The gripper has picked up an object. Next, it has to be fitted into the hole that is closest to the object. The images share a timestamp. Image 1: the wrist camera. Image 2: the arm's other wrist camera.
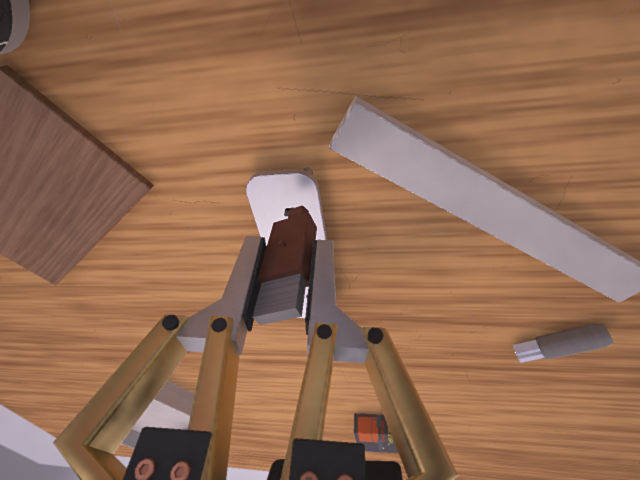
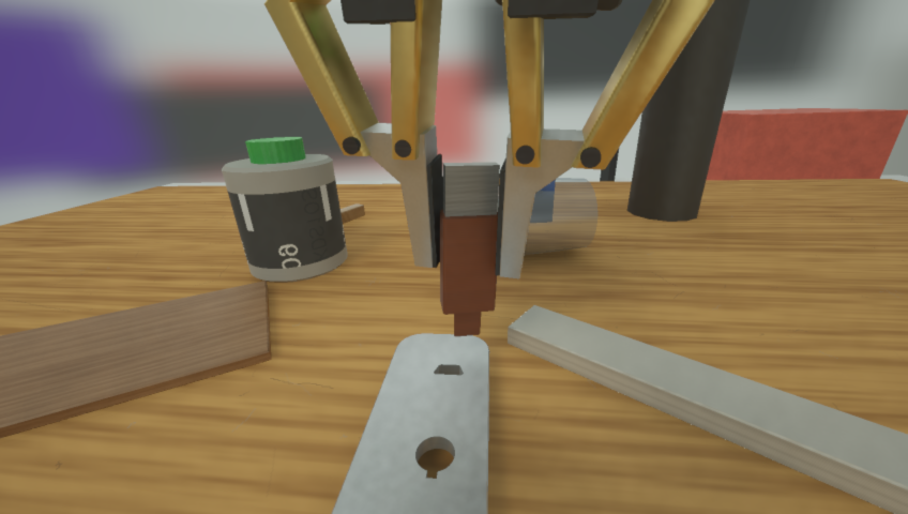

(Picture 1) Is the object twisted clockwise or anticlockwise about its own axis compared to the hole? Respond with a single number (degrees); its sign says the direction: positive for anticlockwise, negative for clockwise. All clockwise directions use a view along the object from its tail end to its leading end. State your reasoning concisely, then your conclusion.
Across its leading end, its midline runs from (289, 213) to (306, 207)
Matched to the hole, that would run from (288, 211) to (307, 209)
So it's rolled about 15° anticlockwise
Answer: +15
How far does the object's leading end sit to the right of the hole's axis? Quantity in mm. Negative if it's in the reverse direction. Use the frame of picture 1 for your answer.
+2.0
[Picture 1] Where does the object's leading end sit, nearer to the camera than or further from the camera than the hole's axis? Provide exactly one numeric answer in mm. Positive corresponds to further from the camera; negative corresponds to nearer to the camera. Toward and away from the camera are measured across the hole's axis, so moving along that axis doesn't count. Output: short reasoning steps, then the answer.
Picture 1: leading end at (298, 210), hole at (293, 211)
Picture 2: leading end at (466, 332), hole at (448, 369)
Let g be the gap along the axis, d the offset away from picture 1's camera, and s the offset to the right in picture 1
s ≈ 2.0 mm
In picture 1 it looks -1.3 mm out along the axis: 0.6 g + 0.8 d - 0.01 s = -1.3
In picture 2 it looks 12.2 mm out along the axis: 0.76 g - 0.55 d - 0.35 s = 12.2
Solving: g = 10.3 mm, d = -9.3 mm
Answer: -9.3
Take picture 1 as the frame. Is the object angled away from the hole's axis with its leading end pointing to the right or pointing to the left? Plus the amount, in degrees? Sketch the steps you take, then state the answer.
Leading end at (298, 210)
50 mm back along its center line: (281, 295)
If it were straight, that would be at (273, 293)
The difference has a component of 7.6 px to the right
At about 2.92 px/mm, that's 7.6 / 2.92 = 2.6 mm
Its tail end leans asin(2.6 / 50) = 3° that way, so its leading end points to the left
Answer: 3 degrees left
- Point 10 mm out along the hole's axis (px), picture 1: (289, 223)
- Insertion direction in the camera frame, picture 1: [0.11, -0.64, 0.76]
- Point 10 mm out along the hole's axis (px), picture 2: (447, 345)
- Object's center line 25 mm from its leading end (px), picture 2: (468, 269)
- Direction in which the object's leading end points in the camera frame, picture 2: [-0.01, 0.91, 0.42]
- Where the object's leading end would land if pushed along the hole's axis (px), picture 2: (466, 355)
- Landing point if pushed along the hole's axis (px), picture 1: (301, 198)
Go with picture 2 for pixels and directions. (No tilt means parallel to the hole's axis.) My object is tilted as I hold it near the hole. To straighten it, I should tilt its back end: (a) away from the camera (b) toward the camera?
a
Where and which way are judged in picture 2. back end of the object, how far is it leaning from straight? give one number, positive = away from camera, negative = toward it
-2°
